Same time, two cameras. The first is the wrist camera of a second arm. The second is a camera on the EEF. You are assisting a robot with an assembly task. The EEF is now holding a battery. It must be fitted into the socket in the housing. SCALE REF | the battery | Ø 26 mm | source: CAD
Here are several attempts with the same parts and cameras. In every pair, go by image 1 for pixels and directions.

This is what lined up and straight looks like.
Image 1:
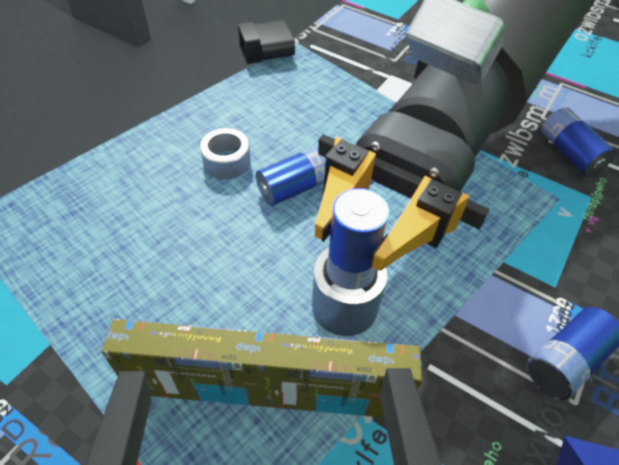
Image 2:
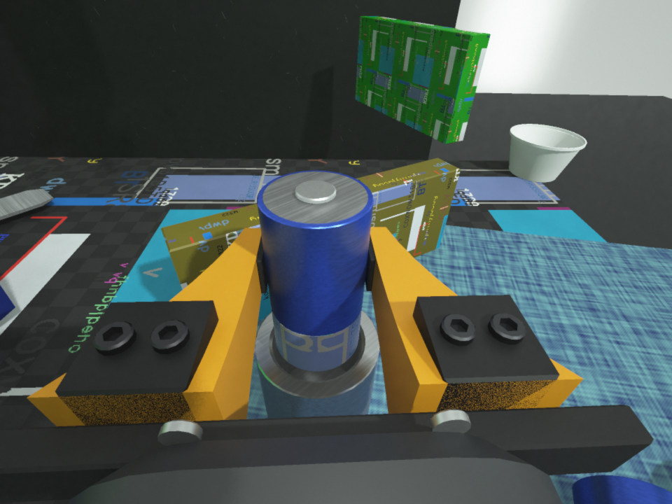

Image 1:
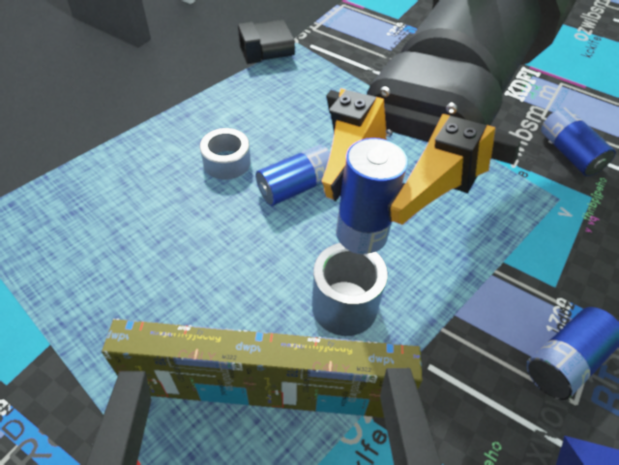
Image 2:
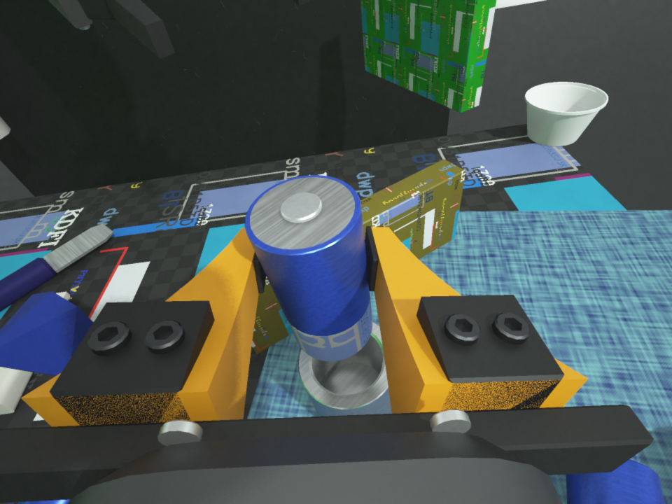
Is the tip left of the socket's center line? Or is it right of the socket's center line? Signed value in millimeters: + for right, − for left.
2.4
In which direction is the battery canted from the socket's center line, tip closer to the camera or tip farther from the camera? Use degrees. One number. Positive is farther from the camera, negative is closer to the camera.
-2.1
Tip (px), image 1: (361, 234)
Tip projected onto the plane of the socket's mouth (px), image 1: (355, 268)
